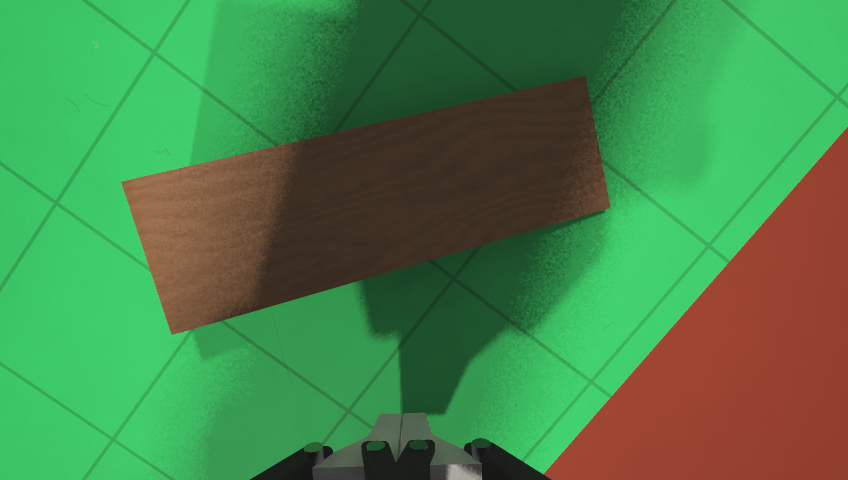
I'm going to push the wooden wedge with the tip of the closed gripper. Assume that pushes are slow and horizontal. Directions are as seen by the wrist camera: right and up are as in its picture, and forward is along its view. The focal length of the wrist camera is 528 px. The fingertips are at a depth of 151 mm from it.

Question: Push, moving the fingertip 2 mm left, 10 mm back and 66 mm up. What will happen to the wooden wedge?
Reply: It slides, and turns counterclockwise by about 10° (seen from above).

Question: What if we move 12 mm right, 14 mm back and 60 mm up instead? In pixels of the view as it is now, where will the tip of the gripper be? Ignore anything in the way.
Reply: [447, 240]
